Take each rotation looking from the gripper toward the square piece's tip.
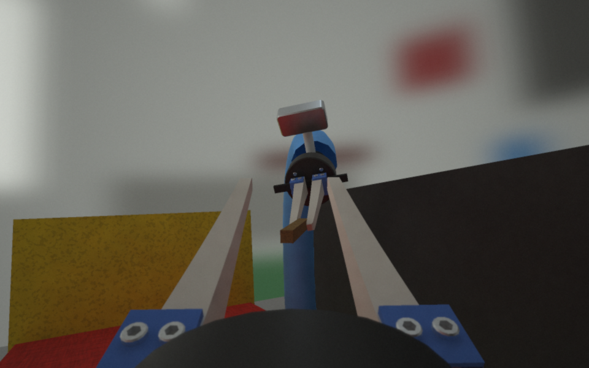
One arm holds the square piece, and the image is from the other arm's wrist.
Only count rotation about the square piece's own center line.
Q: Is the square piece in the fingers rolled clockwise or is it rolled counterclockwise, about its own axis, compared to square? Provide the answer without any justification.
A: counterclockwise
